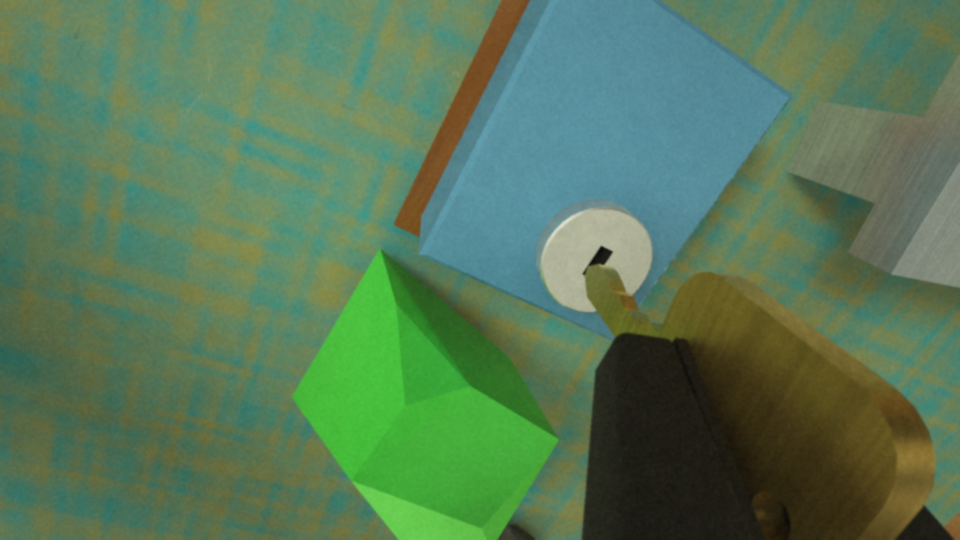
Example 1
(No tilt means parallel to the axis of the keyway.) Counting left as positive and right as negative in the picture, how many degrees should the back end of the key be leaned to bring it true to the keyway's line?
4°
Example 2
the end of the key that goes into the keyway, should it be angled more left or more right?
right
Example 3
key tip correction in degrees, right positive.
4
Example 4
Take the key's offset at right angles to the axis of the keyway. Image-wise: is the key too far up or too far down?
Too far up
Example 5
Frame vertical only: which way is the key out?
Toward the top
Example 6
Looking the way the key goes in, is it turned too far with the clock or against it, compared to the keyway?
Against it
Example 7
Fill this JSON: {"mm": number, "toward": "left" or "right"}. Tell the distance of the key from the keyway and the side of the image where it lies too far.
{"mm": 6.2, "toward": "left"}
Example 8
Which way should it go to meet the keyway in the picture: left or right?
Right
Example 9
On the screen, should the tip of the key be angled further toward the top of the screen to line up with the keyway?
No
